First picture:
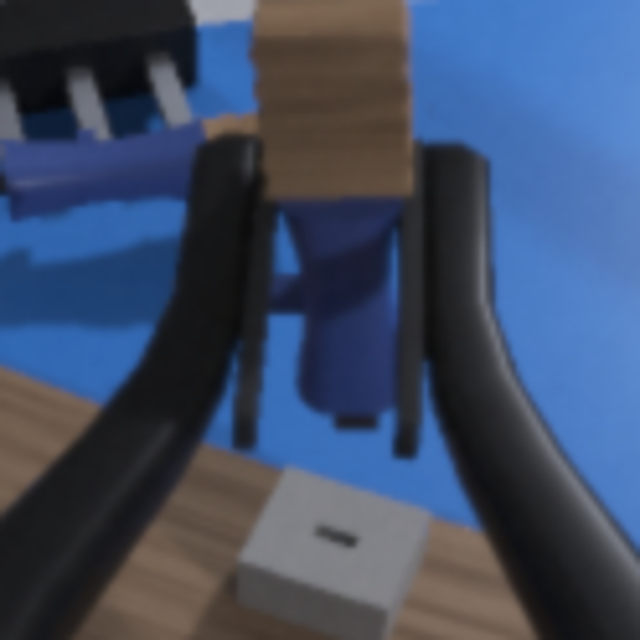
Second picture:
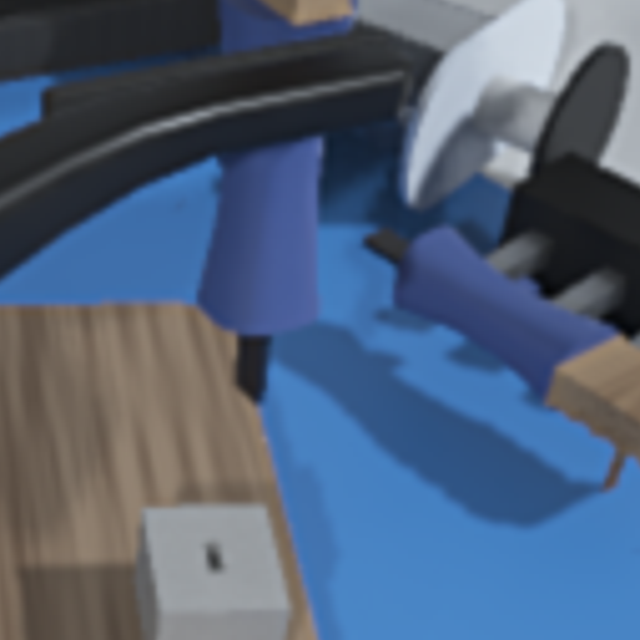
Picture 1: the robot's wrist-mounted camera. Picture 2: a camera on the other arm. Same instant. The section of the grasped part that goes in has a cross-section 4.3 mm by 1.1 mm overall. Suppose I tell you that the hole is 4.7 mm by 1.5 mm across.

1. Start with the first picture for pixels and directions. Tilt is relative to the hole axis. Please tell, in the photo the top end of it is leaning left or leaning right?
left
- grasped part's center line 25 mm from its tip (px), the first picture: x=346, y=262
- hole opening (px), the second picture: x=214, y=557
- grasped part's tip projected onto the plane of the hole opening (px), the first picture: x=347, y=532
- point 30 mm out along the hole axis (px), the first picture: x=348, y=373
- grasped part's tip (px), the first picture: x=357, y=426
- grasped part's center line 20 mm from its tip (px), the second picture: x=268, y=187
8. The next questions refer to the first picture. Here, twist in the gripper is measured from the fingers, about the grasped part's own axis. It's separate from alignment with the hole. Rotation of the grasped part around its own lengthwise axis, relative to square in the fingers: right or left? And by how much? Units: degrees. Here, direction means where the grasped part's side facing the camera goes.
Can't tell exactly from this view: somewhere between 7° left and 24° right. A closer look or another angle would help.
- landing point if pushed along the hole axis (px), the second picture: x=223, y=562
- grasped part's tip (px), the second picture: x=248, y=394
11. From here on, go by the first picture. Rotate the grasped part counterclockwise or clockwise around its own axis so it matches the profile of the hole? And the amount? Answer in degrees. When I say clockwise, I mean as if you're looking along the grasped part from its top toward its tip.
Unclear from this view: somewhere between 35° clockwise and 4° clockwise. A closer look or another angle would help.
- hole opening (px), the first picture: x=336, y=536
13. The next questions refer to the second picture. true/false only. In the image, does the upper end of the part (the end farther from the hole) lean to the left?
true
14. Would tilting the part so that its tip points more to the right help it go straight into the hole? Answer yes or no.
no
